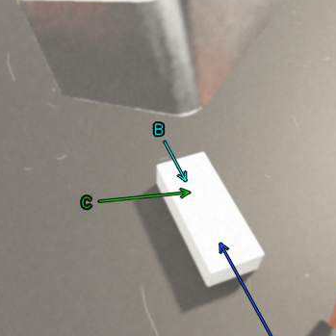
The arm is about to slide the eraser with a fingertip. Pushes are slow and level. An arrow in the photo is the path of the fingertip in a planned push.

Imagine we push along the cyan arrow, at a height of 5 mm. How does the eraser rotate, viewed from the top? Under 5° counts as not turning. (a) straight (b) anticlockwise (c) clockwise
a
